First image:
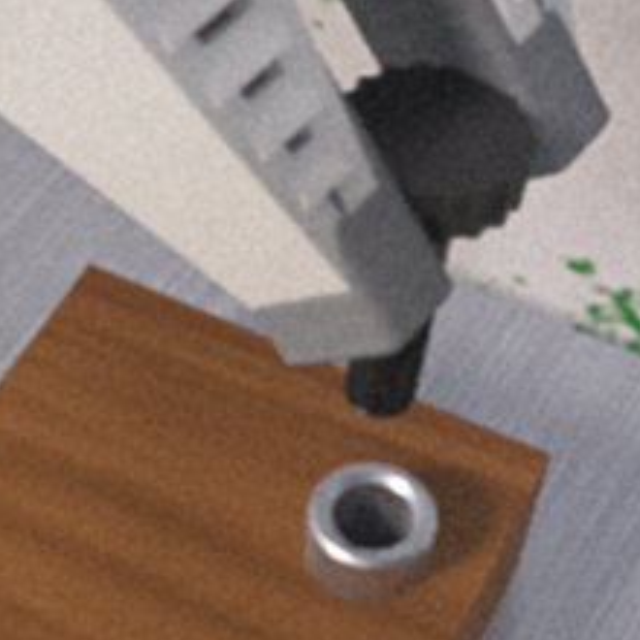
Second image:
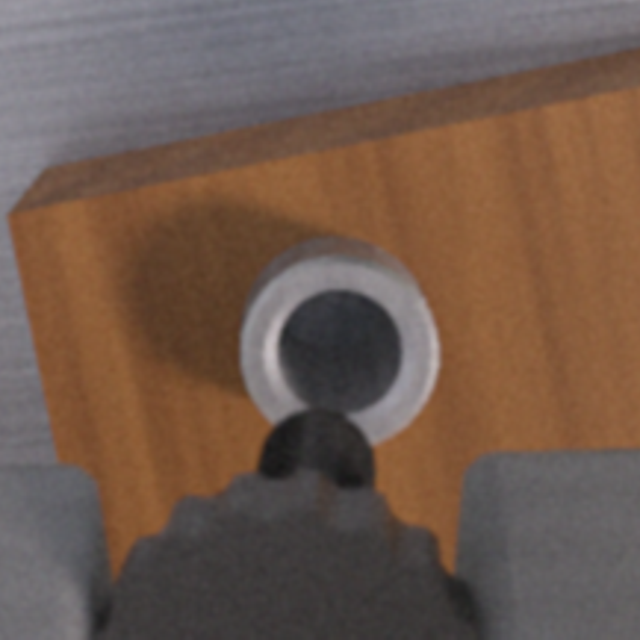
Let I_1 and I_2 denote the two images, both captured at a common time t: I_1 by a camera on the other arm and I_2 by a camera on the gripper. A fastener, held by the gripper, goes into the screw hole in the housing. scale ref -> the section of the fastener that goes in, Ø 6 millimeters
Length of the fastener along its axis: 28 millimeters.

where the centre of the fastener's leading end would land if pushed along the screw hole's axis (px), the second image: [310, 393]
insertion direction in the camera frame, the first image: [-0.05, 0.56, 0.83]
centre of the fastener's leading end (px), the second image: [317, 464]
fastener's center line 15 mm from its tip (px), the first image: [407, 259]

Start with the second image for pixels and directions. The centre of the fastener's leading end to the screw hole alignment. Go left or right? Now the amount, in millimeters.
1.7 mm right

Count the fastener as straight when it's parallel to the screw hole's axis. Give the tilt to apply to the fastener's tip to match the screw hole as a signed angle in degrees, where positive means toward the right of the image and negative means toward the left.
-4°

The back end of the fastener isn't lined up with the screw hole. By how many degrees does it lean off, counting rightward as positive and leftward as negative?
-4°
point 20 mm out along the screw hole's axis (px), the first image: [399, 362]

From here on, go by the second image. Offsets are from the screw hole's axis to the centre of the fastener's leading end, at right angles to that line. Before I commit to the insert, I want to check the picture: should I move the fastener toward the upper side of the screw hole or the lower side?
Move it toward the upper side in the picture.
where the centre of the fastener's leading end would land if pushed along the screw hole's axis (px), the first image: [364, 486]
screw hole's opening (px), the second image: [340, 355]
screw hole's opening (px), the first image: [373, 511]
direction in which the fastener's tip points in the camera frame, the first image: [-0.10, 0.60, 0.79]
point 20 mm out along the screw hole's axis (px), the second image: [359, 465]
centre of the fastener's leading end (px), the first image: [379, 393]
